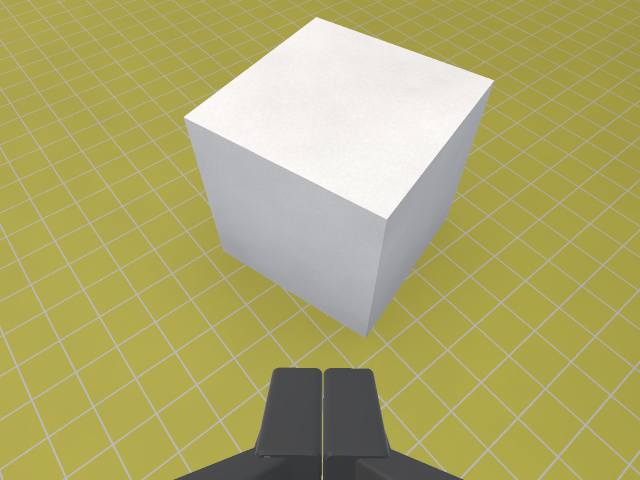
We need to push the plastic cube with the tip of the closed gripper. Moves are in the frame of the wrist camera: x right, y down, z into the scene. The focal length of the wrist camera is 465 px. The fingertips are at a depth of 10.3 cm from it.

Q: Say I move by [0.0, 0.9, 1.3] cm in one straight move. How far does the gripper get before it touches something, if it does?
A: All the way

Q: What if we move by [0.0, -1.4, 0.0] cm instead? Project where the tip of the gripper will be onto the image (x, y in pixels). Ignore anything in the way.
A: [322, 339]

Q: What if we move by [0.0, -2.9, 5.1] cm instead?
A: [321, 259]

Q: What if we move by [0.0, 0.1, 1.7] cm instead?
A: [322, 382]
